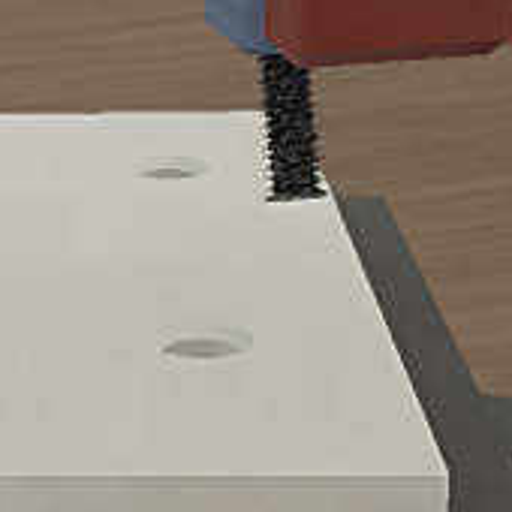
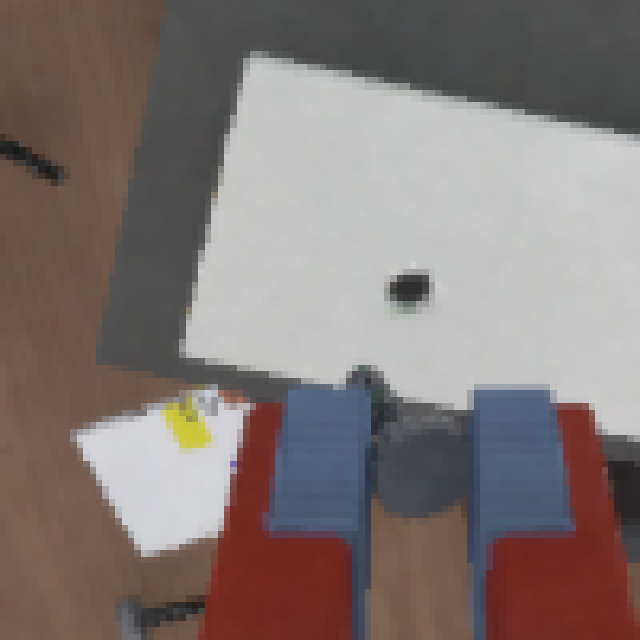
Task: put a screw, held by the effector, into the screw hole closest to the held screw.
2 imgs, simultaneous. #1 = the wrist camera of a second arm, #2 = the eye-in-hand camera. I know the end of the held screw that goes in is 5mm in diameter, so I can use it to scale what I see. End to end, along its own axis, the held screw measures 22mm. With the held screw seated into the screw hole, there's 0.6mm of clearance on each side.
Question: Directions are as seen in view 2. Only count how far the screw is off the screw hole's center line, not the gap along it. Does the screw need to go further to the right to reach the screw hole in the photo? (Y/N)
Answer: Y
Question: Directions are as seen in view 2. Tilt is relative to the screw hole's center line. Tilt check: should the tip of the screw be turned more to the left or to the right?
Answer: right
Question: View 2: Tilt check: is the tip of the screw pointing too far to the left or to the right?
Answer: left
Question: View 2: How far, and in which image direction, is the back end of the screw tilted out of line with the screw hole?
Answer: 16° to the right
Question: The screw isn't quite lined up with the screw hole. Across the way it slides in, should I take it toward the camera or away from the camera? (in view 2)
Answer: toward
